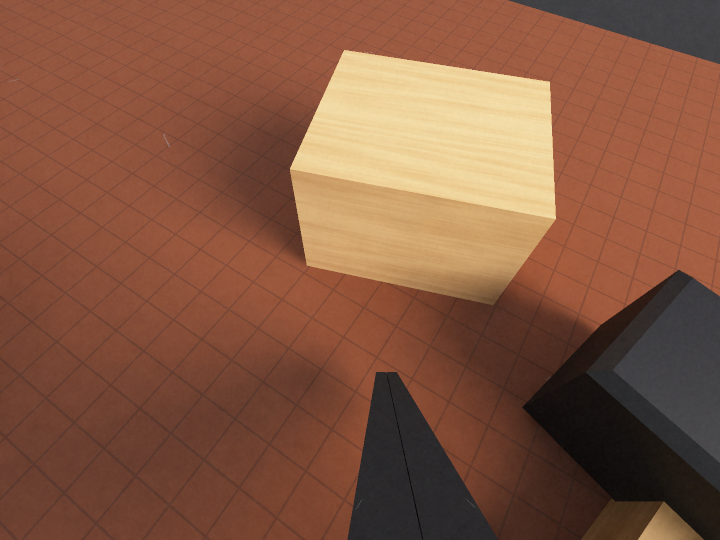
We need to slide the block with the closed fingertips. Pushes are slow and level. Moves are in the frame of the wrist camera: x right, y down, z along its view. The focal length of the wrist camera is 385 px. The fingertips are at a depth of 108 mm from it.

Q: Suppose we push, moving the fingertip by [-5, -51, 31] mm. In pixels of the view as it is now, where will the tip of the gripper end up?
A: [365, 223]

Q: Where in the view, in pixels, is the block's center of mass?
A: [420, 179]

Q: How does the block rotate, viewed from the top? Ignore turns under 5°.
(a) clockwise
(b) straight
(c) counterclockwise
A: a
